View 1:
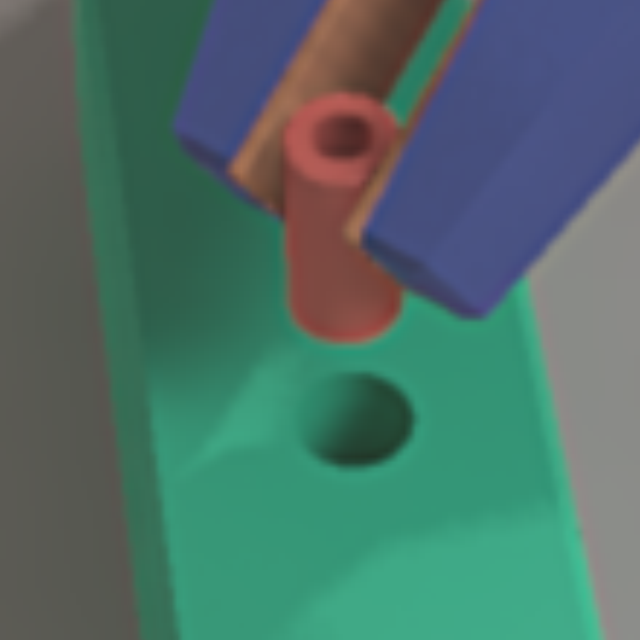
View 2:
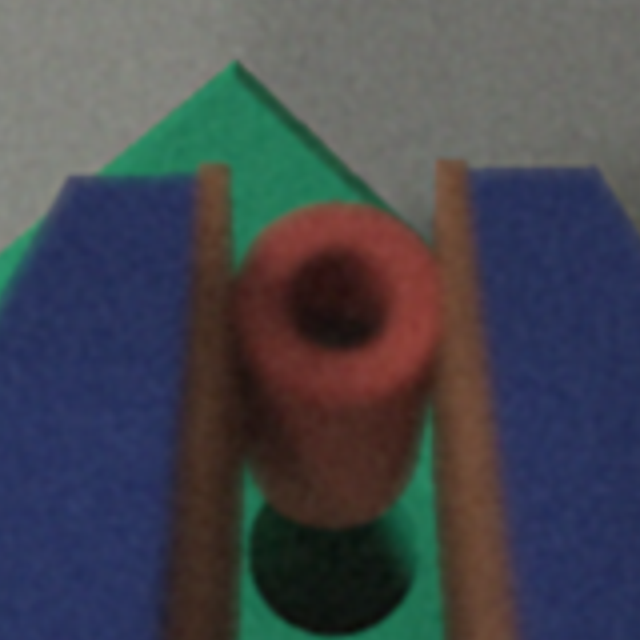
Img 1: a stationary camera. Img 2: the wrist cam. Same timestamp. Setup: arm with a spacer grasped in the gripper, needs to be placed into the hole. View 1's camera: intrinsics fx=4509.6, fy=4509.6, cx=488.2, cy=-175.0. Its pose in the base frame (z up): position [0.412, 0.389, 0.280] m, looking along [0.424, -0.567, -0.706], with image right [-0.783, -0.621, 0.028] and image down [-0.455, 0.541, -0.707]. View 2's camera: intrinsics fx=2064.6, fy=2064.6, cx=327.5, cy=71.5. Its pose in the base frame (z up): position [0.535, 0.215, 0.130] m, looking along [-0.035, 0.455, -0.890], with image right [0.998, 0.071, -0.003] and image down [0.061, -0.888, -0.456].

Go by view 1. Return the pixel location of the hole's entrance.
x=353, y=419
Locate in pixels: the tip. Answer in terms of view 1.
x=345, y=298
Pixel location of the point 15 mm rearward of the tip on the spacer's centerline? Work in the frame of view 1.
x=342, y=150
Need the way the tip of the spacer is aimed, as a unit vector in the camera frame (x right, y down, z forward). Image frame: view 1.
[-0.01, 0.71, 0.70]
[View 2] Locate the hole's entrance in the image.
x=333, y=550
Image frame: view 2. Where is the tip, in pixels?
x=331, y=438
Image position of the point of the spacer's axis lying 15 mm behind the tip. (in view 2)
x=339, y=312
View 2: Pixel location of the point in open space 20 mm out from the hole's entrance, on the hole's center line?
x=332, y=425
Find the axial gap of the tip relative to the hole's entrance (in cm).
1.4 cm
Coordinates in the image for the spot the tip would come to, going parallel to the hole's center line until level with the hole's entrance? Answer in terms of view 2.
x=332, y=526
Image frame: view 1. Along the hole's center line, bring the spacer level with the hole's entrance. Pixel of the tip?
x=344, y=431
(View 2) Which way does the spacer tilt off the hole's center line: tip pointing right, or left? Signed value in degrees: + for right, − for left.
-1
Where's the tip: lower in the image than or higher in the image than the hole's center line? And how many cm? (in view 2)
Higher, 0.1 cm
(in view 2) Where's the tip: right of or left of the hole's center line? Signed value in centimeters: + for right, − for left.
0.0
